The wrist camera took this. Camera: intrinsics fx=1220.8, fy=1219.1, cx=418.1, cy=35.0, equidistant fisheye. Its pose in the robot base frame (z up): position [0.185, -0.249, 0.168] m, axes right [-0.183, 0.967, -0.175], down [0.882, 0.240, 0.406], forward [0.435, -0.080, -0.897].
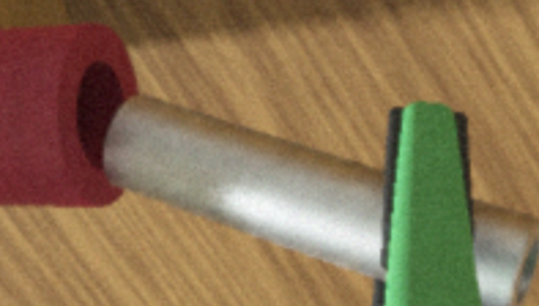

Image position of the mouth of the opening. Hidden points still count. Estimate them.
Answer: (101, 115)

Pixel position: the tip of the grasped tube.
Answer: (131, 140)

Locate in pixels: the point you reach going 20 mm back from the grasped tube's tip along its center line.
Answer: (292, 195)

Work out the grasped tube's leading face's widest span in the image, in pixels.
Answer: 96

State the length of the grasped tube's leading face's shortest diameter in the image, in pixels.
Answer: 47

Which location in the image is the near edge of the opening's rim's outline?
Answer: (75, 115)

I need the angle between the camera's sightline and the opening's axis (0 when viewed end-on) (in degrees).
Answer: 62.8

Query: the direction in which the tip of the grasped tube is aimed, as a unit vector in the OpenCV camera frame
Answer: [-0.92, -0.25, 0.31]

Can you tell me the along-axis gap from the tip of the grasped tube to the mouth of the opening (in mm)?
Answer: 2.8

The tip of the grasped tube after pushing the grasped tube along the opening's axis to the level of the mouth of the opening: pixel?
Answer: (108, 140)

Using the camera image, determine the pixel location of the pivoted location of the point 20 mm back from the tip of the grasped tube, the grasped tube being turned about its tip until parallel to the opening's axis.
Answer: (304, 136)

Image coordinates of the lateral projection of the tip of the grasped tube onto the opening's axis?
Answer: (124, 114)

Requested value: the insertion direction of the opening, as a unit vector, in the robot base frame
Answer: [0.31, -0.95, 0.00]

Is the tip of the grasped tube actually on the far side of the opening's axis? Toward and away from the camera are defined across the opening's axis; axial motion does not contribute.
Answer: Yes

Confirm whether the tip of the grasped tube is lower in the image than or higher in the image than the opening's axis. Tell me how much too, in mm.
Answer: 2.8 mm lower

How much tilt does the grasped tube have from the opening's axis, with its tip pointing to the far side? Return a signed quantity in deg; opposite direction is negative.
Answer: 5.2

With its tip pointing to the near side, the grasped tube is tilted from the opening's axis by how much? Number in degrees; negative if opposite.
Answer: -5.2

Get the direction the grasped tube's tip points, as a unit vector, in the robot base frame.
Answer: [0.08, -0.97, -0.22]
